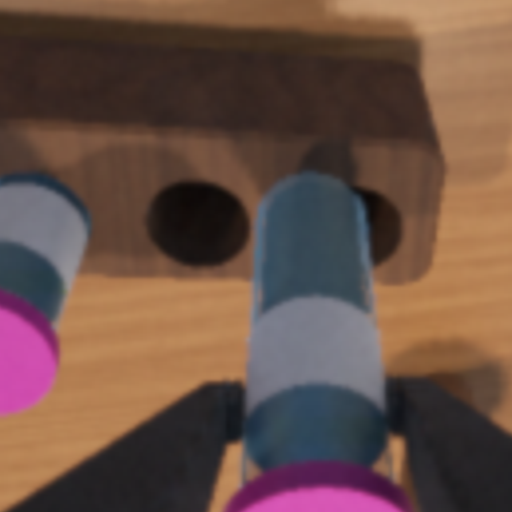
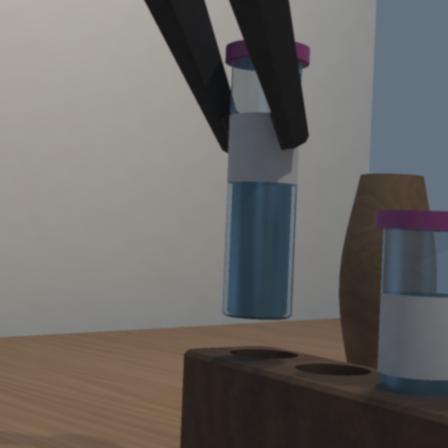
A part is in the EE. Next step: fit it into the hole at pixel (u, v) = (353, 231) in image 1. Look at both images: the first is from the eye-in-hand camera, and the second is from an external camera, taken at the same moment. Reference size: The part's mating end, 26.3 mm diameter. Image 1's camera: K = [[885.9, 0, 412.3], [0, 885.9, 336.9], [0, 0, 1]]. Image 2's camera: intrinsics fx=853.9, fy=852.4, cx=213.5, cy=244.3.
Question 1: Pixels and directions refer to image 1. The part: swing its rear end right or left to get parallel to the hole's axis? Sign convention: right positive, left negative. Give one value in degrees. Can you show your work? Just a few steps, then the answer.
Leading end at [311, 218]
50 mm back along its center line: [314, 349]
If it were straight, that would be at [314, 349]
The difference has a component of 0.0 px right
At about 4.99 px/mm, that's 0.0 / 4.99 = 0.0 mm
Its rear end leans asin(0.0 / 50) = 0° that way
So: 0
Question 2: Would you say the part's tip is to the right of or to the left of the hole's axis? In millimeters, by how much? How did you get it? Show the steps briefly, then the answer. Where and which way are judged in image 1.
Leading end at [311, 218], hole at [353, 231]
Gap along the axis ≈ 16.1 mm
Pushed straight in, it lands at [310, 185]
Its miss has a component of 39.9 px left
Scale that way ≈ 3.79 px/mm
Offset = 39.9 / 3.79 = 10.5 mm
So: 10.5 mm left
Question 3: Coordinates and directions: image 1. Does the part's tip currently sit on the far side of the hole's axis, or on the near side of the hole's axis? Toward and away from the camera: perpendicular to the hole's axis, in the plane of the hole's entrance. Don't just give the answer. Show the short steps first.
Image 1: leading end at [311, 218], hole at [353, 231]
Image 2: leading end at [256, 316], hole at [264, 353]
Let g be the gap along the axis, d the offset away from image 1's camera, and s the offset to the right in image 1
s ≈ -10.5 mm
In image 1 it looks -3.8 mm out along the axis: 0.54 g + 0.84 d + 0.03 s = -3.8
In image 2 it looks 13.7 mm out along the axis: 0.99 g + 0.09 d + 0.1 s = 13.7
Solving: g = 16.2 mm, d = -14.6 mm
So: Near side
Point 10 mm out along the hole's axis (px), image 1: [355, 251]
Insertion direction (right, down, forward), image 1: [-0.10, -0.63, 0.77]
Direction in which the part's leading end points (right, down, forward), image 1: [-0.10, -0.63, 0.77]
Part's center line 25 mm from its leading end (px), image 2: [259, 250]
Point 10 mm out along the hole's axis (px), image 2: [265, 328]
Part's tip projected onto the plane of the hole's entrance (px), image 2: [254, 359]
